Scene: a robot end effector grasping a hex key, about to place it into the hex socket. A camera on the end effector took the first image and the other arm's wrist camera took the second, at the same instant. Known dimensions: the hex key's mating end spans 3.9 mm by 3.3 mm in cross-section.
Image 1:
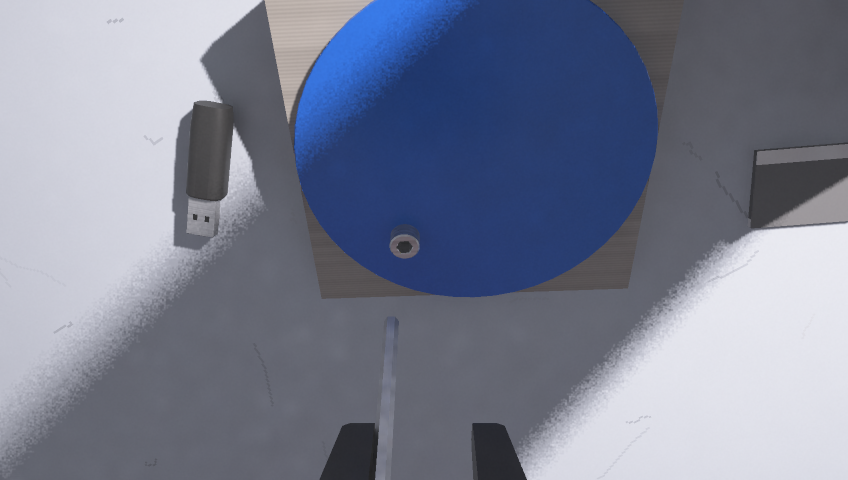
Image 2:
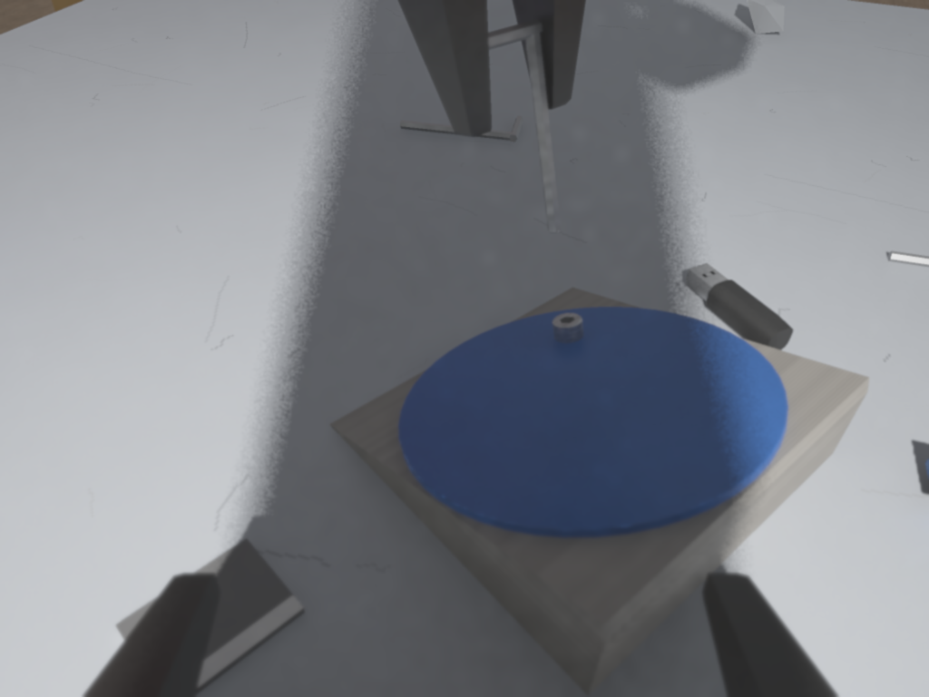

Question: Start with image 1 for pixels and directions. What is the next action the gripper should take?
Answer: Roll the hex key 2.5 degrees counterclockwise, as seen from its tail end. Move the hex key 2.4 mm right and 4.4 mm toward the camera. Then push it straight in.
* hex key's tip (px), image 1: (391, 320)
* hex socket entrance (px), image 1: (404, 247)
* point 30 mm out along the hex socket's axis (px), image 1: (401, 318)
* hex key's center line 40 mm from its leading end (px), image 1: (382, 455)
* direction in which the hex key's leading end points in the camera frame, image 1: [0.00, -0.58, 0.82]
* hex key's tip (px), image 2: (554, 230)
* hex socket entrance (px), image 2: (567, 319)
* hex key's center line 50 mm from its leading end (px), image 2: (533, 43)
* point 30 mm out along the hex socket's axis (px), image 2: (556, 223)
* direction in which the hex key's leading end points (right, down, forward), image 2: [0.17, 0.86, 0.49]
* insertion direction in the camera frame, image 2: [0.17, 0.86, 0.49]
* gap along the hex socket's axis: 26.1 mm
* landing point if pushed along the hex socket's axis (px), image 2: (563, 312)
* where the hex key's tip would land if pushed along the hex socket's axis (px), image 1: (395, 259)
